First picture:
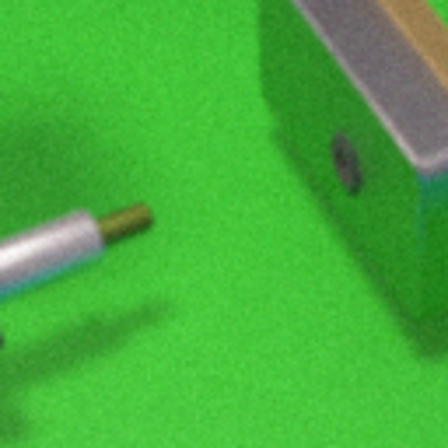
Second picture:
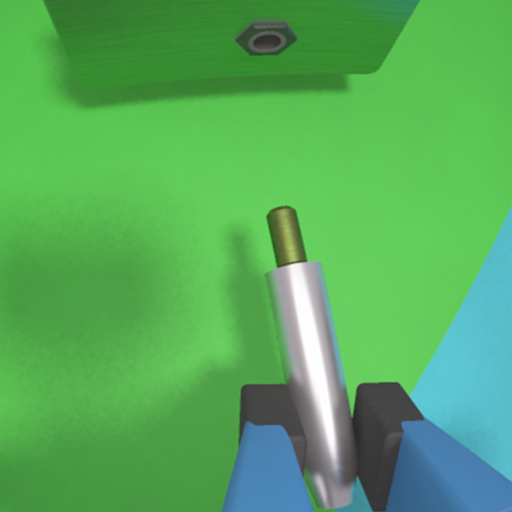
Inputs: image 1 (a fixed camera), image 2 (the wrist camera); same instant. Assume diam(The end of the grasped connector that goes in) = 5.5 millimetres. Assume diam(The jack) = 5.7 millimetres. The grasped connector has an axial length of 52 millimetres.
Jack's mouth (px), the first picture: (342,164)
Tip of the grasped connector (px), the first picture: (148,214)
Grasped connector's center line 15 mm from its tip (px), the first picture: (70,245)
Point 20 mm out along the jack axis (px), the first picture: (239,198)
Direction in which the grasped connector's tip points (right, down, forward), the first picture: [0.85, -0.31, 0.42]
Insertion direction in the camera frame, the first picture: [0.90, -0.27, 0.34]
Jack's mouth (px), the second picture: (267,42)
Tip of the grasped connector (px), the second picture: (280,209)
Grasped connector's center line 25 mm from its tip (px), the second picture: (309,348)
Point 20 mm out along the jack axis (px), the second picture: (281,129)
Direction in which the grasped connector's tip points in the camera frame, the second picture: [-0.18, -0.98, 0.08]
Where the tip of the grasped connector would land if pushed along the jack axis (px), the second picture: (256,40)
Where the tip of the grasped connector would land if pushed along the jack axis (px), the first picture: (336,153)
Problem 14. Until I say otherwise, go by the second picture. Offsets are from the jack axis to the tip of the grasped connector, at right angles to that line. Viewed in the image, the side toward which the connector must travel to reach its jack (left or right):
Right
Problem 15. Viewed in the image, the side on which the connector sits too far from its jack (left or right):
Left
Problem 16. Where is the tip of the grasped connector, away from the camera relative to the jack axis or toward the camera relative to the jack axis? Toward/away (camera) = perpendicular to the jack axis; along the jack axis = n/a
Toward
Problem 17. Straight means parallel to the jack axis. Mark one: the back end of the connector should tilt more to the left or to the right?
left
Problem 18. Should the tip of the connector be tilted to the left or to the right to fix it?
The tip should be tilted to the right.
